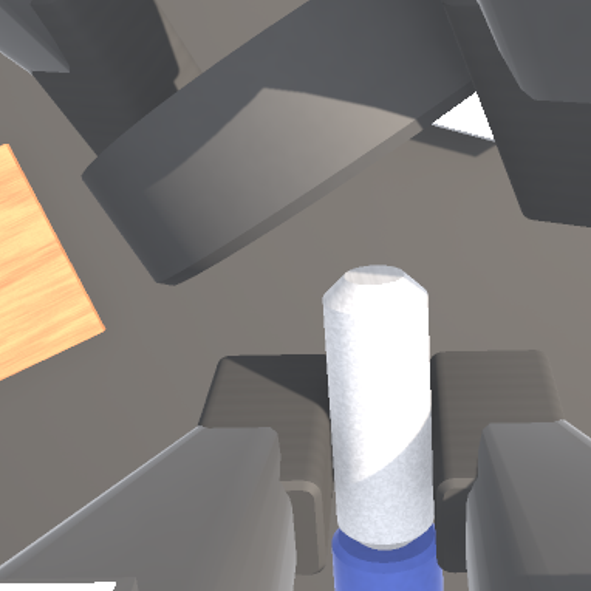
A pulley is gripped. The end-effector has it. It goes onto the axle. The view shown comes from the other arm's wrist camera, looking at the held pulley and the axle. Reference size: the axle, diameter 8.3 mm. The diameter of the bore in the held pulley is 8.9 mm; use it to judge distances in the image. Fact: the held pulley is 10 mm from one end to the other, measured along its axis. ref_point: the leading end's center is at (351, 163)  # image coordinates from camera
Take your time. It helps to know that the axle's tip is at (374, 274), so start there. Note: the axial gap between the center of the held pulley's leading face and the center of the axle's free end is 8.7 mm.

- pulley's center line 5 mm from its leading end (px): (314, 107)
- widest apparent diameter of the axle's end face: 61 px
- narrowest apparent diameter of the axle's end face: 20 px
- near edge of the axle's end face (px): (374, 285)
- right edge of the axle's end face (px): (404, 273)
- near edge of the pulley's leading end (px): (329, 193)
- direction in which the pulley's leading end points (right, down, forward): [0.55, 0.82, 0.16]
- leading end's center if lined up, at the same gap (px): (369, 165)

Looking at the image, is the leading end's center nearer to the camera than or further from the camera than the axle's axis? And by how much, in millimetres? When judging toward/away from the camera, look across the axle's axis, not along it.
0.9 mm further

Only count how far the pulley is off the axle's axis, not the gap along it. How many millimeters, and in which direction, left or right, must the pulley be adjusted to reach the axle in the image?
1.3 mm, right

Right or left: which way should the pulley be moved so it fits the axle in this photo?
right

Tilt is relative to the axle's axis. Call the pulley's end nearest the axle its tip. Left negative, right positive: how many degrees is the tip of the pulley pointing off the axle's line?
31°

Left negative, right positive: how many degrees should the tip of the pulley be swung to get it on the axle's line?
-31°

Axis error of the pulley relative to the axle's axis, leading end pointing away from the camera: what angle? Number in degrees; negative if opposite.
-9
